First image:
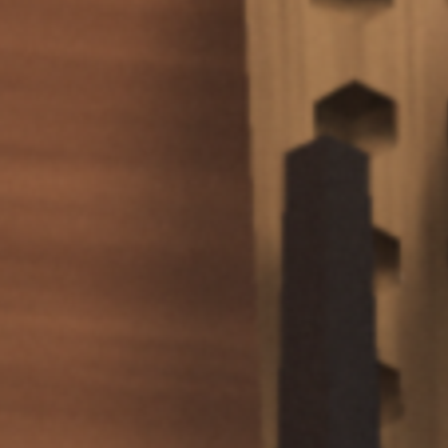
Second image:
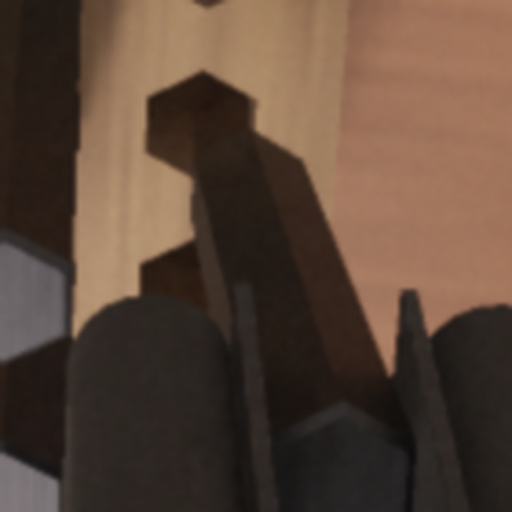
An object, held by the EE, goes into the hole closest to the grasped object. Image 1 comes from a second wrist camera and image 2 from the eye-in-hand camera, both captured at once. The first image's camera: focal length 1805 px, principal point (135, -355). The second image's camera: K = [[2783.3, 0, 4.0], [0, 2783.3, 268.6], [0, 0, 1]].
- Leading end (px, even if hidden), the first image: (327, 168)
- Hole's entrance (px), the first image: (355, 124)
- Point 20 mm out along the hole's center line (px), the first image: (366, 233)
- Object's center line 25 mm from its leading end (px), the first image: (328, 397)
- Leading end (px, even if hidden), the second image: (245, 187)
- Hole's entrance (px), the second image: (200, 126)
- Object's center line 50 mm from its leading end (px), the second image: (325, 444)
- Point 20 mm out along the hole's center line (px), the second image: (208, 273)
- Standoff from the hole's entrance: 9 mm
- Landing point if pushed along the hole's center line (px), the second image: (241, 126)
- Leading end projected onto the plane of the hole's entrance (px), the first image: (324, 125)
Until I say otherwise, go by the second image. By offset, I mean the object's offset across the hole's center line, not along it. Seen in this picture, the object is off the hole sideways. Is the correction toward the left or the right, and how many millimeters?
Toward the left, 3 mm
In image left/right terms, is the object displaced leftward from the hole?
No
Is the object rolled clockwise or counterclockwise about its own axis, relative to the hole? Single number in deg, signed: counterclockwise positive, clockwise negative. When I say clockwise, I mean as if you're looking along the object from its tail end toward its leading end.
0
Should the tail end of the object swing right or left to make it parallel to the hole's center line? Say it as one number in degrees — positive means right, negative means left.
-3
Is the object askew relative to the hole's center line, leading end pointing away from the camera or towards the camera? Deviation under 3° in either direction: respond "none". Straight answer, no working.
Away
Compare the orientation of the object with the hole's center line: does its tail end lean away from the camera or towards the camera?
Towards
